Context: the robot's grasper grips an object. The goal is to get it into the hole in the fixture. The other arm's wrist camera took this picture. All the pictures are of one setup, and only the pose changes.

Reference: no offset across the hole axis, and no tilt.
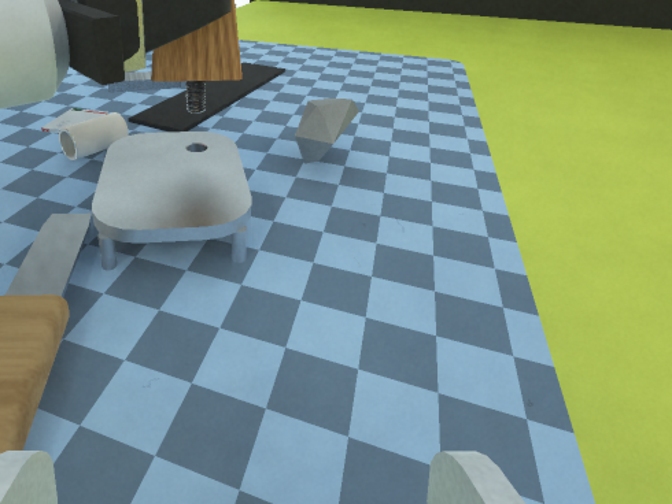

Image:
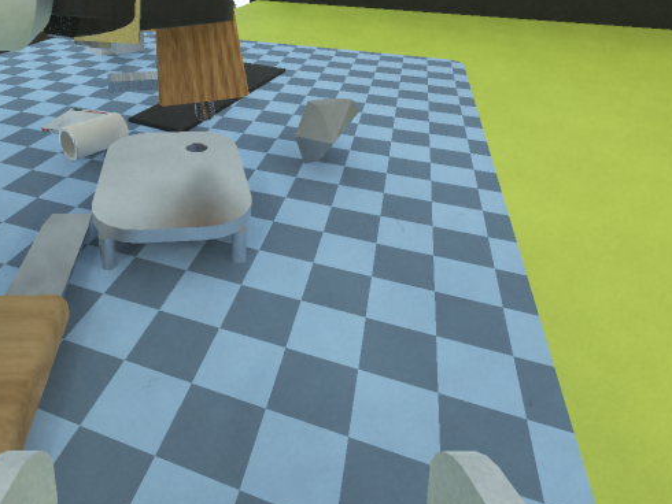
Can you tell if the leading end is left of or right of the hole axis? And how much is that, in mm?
right, 3.9 mm
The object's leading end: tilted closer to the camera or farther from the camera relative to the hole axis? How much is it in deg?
farther, 13°
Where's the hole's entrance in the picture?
(196, 147)

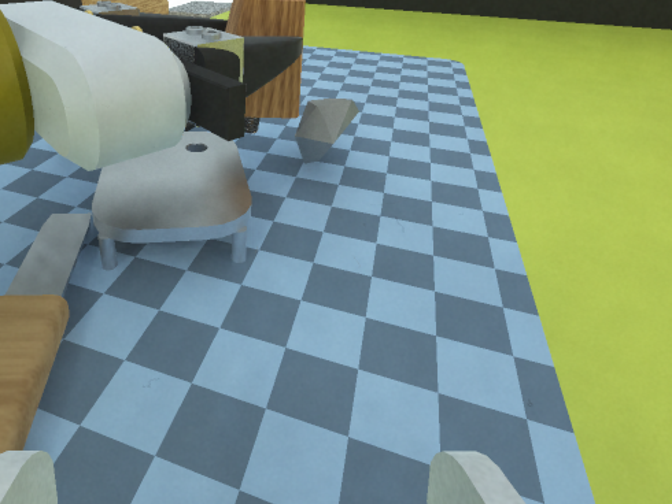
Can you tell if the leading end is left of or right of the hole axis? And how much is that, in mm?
right, 23.1 mm
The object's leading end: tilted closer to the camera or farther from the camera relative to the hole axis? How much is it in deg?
farther, 12°
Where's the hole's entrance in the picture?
(196, 147)

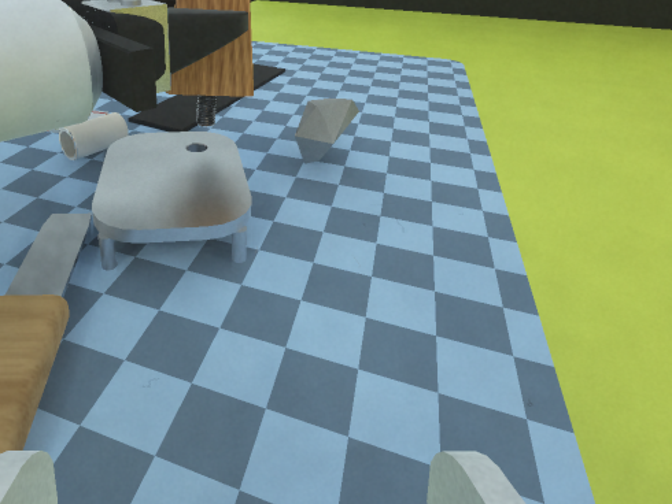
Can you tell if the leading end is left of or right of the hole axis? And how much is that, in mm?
right, 3.9 mm
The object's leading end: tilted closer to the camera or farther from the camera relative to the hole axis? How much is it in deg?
closer, 2°
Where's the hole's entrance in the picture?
(196, 147)

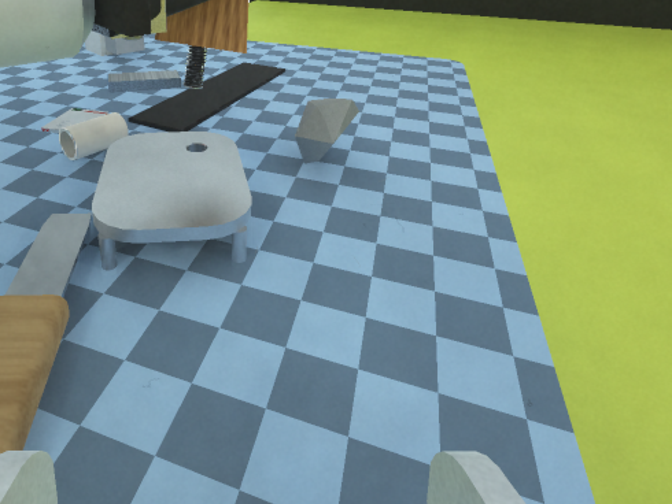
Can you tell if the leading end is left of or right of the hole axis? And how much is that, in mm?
left, 1.2 mm
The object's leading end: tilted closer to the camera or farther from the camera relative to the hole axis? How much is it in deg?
closer, 8°
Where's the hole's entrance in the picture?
(196, 147)

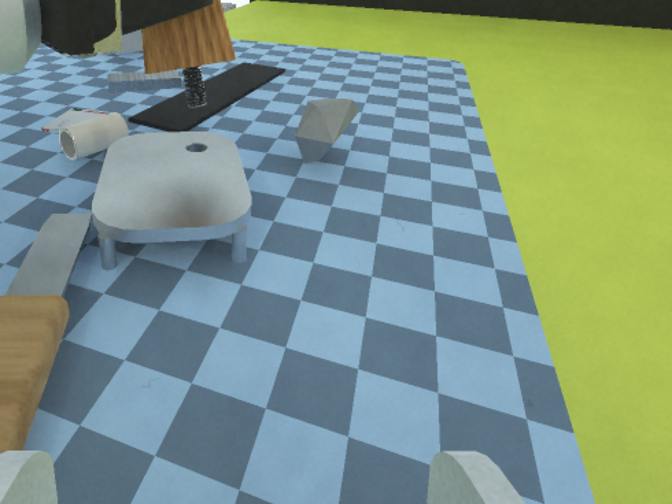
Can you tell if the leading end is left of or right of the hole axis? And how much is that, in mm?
right, 0.7 mm
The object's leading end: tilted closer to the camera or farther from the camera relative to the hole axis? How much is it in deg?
closer, 8°
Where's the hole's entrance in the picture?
(196, 147)
